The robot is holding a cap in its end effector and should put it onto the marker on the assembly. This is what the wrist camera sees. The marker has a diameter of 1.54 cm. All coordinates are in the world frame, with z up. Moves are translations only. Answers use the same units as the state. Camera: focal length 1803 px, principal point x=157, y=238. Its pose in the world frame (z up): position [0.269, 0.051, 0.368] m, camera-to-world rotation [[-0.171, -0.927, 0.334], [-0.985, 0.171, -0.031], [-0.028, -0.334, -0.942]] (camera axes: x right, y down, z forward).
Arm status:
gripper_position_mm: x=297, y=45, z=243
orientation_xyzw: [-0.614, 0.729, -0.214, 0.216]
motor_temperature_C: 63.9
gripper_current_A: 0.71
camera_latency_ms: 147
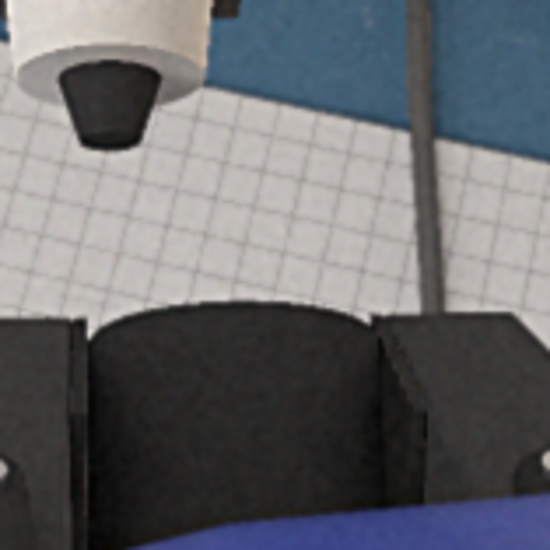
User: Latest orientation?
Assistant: [-0.614, 0.729, -0.214, 0.216]
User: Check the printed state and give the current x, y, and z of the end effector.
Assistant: x=297, y=45, z=243
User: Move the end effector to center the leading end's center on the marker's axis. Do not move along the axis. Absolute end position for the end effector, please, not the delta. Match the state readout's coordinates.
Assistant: x=299, y=53, z=238
